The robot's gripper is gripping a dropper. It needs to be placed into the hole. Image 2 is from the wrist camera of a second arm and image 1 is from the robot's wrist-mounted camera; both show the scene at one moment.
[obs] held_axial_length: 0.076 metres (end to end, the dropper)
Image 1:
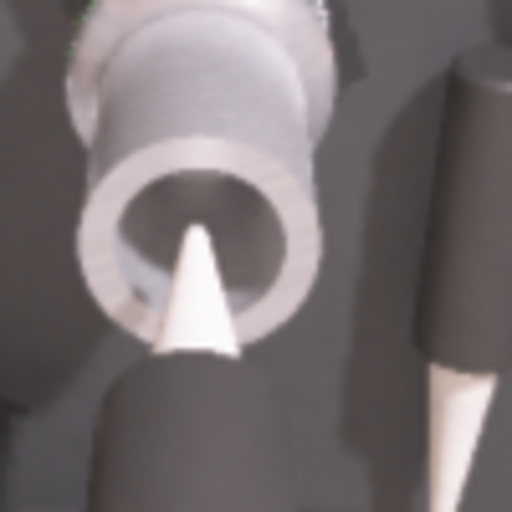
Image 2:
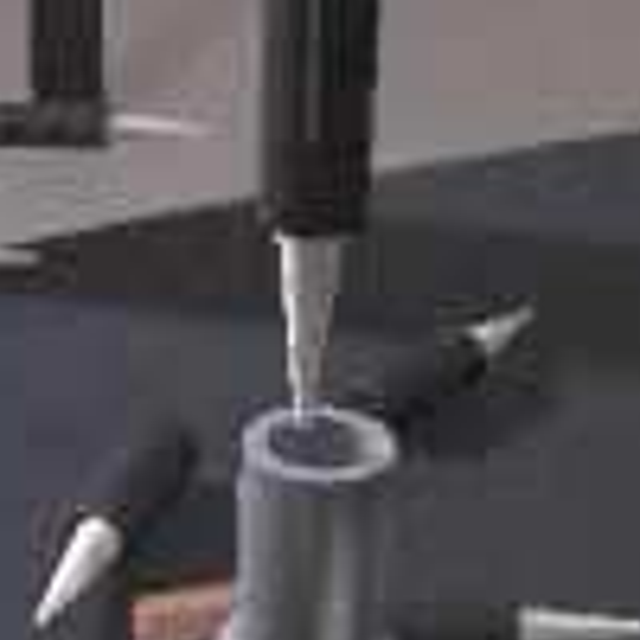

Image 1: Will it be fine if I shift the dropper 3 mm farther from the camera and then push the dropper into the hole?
Yes. It's already straight, so go ahead.
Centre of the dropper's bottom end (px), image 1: x=195, y=237
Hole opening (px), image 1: x=199, y=246
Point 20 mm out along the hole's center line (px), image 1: x=198, y=352
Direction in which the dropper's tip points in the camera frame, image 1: [0.01, -0.39, 0.92]
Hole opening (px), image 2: x=319, y=442
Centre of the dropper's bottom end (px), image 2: x=303, y=425
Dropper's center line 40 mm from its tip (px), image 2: x=314, y=175
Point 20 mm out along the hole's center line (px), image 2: x=326, y=323
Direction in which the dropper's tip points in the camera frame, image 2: [0.01, 0.79, 0.61]
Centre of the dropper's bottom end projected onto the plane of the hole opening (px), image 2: x=302, y=444
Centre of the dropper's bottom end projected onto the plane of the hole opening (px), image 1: x=196, y=221

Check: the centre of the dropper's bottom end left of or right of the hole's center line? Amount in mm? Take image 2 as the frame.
Left, 3 mm

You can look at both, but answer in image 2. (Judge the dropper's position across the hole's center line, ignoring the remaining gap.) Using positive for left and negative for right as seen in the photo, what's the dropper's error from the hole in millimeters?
+3 mm

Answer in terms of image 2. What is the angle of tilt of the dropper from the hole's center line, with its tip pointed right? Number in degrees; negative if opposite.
0.0
